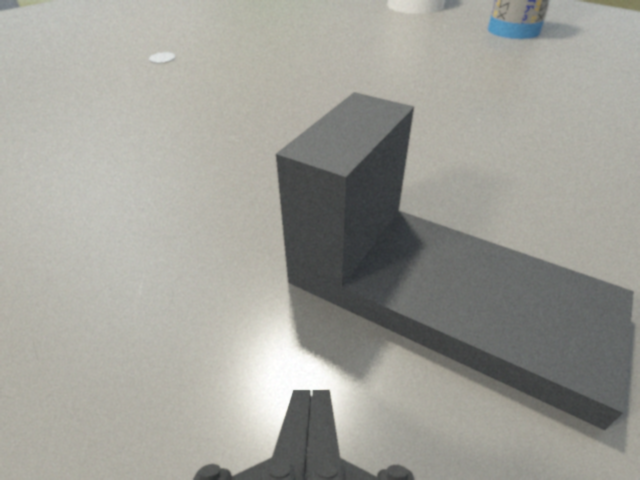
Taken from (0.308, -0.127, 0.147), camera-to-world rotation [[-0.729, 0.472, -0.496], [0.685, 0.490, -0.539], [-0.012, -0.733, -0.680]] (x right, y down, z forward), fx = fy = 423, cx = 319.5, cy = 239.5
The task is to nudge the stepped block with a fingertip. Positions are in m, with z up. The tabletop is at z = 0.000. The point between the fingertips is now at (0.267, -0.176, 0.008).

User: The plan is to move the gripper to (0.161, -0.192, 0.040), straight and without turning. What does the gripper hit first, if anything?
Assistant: Nothing

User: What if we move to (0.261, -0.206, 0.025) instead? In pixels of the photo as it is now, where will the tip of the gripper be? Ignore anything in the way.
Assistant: (267, 322)

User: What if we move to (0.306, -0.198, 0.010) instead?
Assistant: (174, 447)
